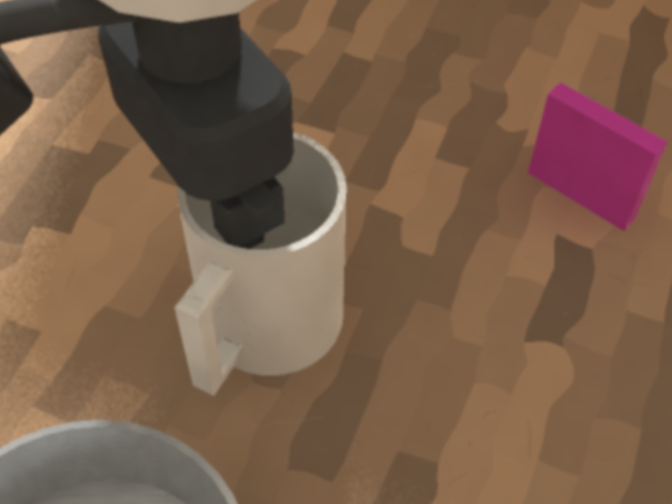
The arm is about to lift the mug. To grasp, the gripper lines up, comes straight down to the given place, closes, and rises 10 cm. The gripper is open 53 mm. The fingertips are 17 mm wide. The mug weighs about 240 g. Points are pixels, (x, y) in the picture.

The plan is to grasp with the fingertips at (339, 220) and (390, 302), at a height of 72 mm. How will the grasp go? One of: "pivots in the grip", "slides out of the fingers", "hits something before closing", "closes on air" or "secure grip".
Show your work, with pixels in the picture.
Way in: a finger hits the mug at (335, 178).
Answer: hits something before closing
